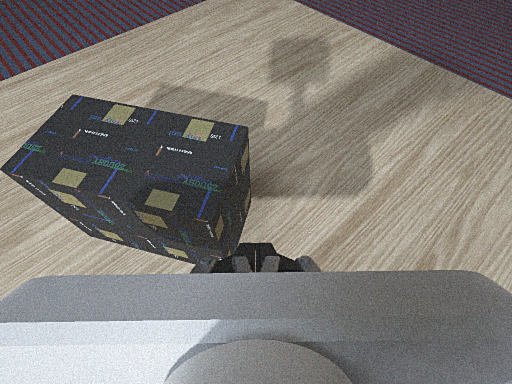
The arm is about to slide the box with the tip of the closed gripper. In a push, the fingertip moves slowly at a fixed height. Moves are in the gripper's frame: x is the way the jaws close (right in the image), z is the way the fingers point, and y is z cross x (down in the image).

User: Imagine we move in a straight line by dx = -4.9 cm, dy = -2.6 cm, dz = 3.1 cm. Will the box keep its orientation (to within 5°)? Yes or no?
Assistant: Yes

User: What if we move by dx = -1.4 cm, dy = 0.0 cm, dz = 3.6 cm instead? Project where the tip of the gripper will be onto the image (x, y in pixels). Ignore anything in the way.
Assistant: [234, 223]

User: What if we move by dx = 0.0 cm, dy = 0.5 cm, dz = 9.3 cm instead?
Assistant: [254, 201]

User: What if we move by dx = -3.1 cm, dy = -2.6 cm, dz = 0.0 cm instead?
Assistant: [191, 205]

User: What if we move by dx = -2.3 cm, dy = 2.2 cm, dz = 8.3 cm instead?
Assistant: [227, 225]

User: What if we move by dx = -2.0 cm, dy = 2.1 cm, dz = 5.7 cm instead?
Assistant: [228, 237]

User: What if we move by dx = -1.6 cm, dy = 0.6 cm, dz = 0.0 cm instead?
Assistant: [225, 260]

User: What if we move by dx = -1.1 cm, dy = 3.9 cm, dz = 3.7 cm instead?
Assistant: [240, 273]

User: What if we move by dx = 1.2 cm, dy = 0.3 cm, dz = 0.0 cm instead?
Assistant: [278, 256]
